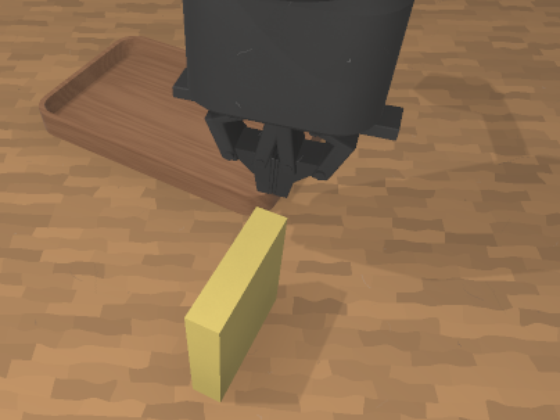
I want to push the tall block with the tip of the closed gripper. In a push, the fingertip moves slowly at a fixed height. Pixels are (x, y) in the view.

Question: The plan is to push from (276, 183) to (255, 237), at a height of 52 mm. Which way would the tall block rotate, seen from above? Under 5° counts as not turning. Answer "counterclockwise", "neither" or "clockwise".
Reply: neither
